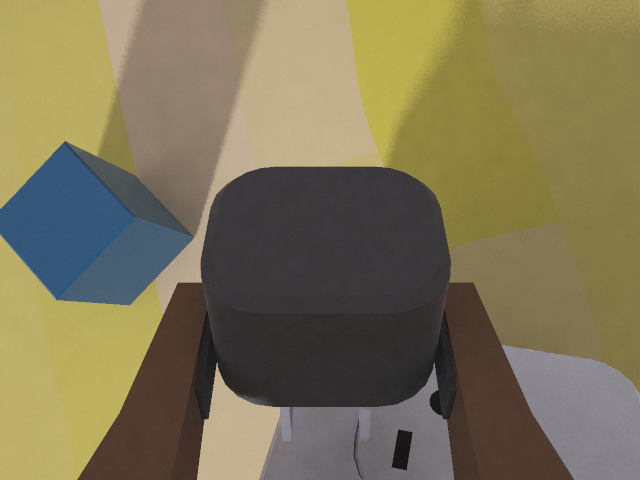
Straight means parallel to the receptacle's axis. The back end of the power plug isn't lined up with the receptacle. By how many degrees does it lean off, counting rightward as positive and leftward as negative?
+2.2°

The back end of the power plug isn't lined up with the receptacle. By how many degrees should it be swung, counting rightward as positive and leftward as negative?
-2.2°

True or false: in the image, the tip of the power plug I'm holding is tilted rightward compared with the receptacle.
False

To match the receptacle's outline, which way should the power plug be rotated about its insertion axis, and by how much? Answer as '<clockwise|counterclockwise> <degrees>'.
clockwise 13.4

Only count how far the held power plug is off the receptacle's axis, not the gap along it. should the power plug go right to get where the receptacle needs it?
yes
